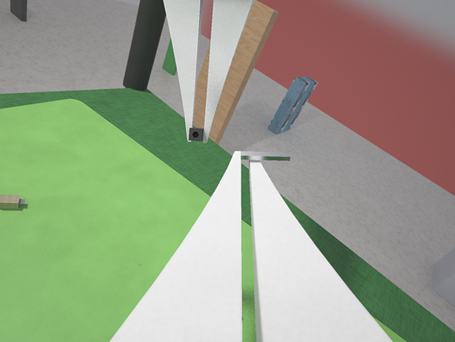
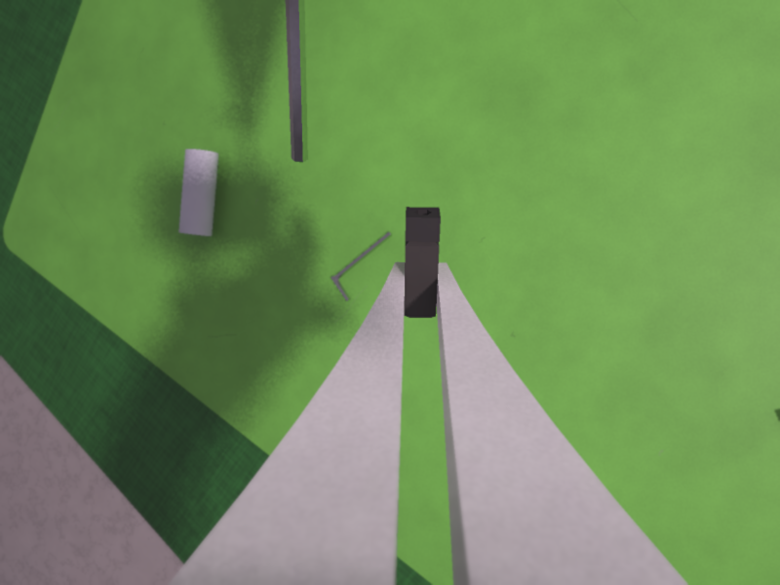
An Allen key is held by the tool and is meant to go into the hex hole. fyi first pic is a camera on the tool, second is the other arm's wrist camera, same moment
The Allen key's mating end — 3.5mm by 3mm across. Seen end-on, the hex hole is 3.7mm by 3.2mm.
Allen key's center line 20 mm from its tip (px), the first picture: [244, 152]
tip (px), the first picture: [243, 150]
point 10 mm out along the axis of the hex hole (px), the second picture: [424, 163]

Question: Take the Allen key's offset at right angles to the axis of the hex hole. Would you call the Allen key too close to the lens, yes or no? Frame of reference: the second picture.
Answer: No
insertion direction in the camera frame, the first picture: [-0.02, -0.16, 0.99]
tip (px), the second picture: [299, 160]

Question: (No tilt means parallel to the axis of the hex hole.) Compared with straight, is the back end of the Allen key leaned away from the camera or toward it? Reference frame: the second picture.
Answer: Toward the camera
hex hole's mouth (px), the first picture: [195, 134]
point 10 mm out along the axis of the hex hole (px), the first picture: [193, 135]

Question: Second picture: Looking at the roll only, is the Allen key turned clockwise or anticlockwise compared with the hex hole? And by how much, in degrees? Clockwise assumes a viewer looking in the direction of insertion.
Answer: Unclear from this view: somewhere between 1.0° clockwise and 27.0° anticlockwise. A closer look or another angle would help.
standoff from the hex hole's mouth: 9.1 mm
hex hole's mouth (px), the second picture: [422, 212]
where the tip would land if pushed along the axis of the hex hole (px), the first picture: [242, 149]
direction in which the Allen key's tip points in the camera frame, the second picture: [-0.06, 0.85, 0.52]
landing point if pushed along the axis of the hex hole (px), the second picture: [303, 202]
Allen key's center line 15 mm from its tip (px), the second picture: [297, 83]

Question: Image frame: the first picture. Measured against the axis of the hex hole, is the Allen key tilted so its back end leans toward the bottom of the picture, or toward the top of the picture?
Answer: up

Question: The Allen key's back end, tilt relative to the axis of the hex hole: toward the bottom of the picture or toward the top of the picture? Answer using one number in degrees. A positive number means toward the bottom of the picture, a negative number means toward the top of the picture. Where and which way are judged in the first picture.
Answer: -3.3
